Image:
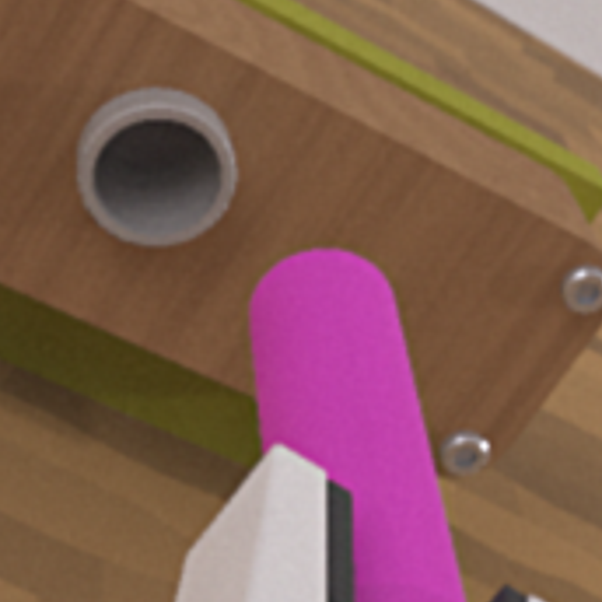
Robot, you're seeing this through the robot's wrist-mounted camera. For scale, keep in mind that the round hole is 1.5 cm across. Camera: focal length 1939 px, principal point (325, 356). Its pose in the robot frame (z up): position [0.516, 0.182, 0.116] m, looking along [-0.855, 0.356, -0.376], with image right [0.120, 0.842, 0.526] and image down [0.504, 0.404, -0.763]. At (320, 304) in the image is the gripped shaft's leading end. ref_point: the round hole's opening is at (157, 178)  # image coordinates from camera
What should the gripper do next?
Tilt the gripped shaft's back end 3 degrees right, pivoting on its tip. Shift the gripped shaft 14 mm left and 1 mm to the far side. Then guide it straight in.
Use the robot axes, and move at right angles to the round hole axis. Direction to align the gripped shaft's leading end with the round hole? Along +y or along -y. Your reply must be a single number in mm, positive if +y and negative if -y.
-10
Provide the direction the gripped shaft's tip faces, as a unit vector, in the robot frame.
[-1.00, 0.02, 0.03]
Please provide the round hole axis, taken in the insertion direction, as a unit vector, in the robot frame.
[-1.00, -0.02, 0.00]
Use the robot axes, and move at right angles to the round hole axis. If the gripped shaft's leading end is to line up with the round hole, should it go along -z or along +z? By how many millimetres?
10 mm -z
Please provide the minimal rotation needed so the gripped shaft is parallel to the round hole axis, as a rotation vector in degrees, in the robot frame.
[0, -2, 2]
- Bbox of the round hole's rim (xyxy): [92, 118, 221, 235]
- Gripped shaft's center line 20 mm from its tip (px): (339, 415)
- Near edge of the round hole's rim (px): (144, 119)
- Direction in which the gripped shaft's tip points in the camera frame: [-0.09, -0.52, 0.85]
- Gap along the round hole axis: 37 mm
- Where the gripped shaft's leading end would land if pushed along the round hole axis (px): (277, 148)
